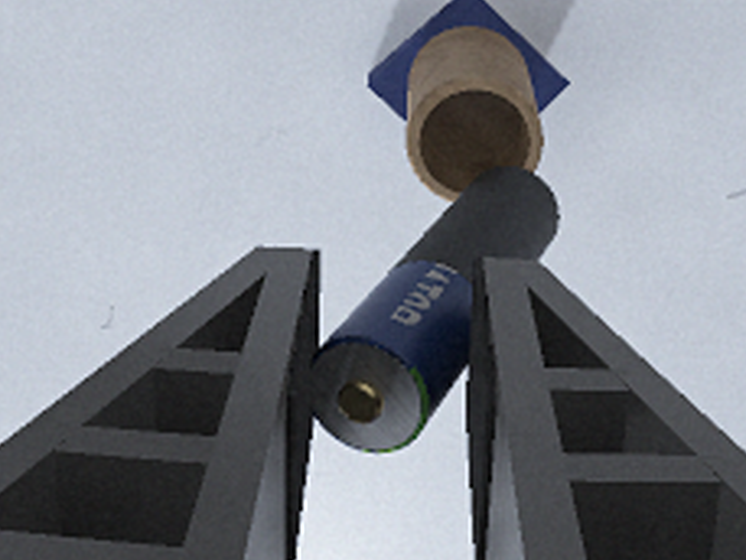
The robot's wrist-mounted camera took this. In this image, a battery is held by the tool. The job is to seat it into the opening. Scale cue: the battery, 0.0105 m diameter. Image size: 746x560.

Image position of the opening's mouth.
(474,142)
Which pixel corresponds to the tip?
(512,211)
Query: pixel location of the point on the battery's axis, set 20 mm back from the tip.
(455,283)
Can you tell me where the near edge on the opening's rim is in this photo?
(467,90)
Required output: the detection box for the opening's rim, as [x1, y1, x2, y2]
[419, 90, 529, 194]
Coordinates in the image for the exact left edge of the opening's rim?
(419,149)
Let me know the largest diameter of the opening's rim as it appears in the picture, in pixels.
111
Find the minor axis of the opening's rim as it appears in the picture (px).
105
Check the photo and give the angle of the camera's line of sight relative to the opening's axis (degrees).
18
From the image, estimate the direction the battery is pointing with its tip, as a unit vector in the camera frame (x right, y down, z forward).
[0.25, -0.21, 0.95]
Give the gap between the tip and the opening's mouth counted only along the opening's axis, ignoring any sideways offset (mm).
8.8
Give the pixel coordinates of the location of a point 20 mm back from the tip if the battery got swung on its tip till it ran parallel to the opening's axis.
(523,287)
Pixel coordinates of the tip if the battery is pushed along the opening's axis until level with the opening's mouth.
(507,183)
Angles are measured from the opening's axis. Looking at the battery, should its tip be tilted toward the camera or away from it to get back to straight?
toward
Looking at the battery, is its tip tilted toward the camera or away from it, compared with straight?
away
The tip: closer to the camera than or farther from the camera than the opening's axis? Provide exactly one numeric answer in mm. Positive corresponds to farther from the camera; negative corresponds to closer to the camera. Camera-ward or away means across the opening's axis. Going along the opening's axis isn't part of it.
5.2
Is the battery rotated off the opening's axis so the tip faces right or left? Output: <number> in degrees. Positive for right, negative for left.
18
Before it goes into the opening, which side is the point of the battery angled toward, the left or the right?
It's angled toward the right.
